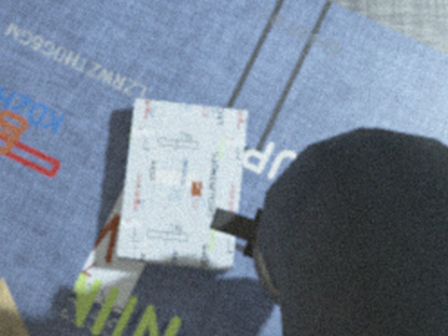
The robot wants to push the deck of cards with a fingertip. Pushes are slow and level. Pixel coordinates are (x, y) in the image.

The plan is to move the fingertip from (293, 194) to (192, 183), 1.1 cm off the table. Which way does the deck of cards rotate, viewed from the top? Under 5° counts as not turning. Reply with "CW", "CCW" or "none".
none
